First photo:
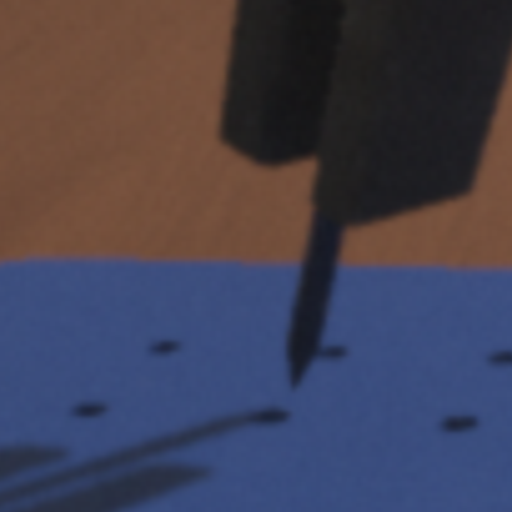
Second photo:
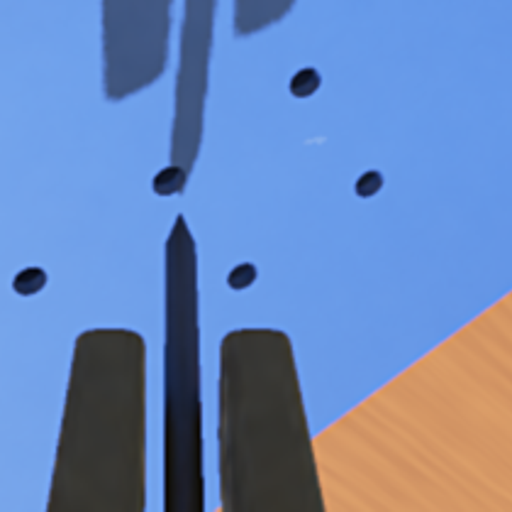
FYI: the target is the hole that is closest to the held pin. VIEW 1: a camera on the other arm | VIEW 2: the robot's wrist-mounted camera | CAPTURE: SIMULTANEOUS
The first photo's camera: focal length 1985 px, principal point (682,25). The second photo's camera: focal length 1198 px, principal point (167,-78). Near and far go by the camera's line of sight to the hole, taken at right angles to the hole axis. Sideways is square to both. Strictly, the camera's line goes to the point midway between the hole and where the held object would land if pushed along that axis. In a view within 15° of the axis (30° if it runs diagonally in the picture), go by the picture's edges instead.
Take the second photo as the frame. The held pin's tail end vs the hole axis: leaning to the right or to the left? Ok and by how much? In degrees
18 deg left

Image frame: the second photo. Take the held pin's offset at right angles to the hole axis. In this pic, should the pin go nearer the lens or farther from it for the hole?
Nearer

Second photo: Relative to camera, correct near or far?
Near
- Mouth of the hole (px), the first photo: (270,416)
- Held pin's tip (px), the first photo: (293,389)
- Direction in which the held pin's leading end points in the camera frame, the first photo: [-0.25, 0.90, 0.36]
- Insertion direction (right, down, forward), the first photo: [0.02, 0.99, 0.17]
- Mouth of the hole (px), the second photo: (168,181)
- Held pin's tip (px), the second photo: (180,215)
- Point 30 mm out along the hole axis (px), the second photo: (344,487)
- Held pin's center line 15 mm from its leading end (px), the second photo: (182,359)
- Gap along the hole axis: 1.1 mm
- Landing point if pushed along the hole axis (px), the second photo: (175,206)
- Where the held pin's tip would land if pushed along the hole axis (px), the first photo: (294,403)
